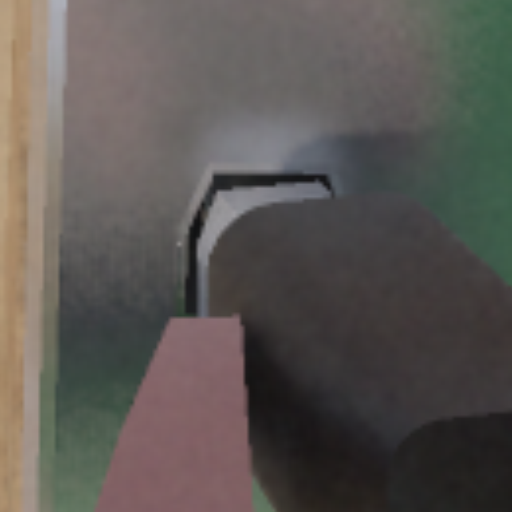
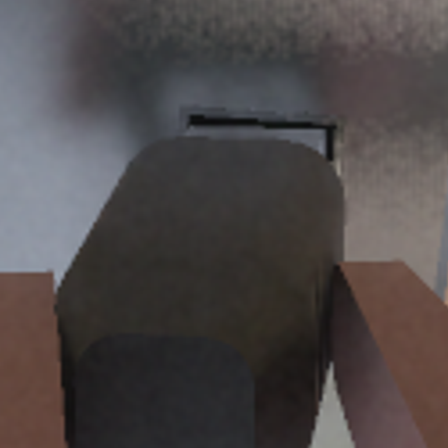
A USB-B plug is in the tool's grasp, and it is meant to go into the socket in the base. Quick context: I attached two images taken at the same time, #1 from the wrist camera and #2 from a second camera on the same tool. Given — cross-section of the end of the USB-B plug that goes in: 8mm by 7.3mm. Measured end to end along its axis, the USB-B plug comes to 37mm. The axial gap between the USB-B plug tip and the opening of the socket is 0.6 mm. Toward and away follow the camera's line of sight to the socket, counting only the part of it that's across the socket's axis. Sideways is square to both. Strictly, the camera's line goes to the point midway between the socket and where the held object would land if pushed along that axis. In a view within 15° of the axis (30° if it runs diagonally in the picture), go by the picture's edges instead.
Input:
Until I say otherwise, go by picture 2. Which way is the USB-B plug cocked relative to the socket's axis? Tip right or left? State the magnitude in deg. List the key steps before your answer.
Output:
Tip at [256, 186]
30 mm back along its center line: [185, 367]
If it were straight, that would be at [268, 369]
The difference has a component of 82.4 px left
At about 20.91 px/mm, that's 82.4 / 20.91 = 3.9 mm
Its back end leans asin(3.9 / 30) = 7° that way, so its tip points right
So: 7° right
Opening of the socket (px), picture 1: [267, 244]
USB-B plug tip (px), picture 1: [268, 250]
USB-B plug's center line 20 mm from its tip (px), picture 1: [369, 373]
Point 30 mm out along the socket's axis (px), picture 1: [341, 448]
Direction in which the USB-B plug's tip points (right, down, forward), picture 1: [-0.21, -0.39, 0.89]
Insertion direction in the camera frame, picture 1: [-0.08, -0.41, 0.91]
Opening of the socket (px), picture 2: [255, 184]
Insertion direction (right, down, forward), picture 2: [0.08, -0.41, 0.91]
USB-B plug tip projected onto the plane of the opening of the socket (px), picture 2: [256, 183]
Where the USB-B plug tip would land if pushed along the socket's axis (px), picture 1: [267, 246]
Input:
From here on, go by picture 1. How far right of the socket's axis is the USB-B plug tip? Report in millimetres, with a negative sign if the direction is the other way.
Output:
0.0
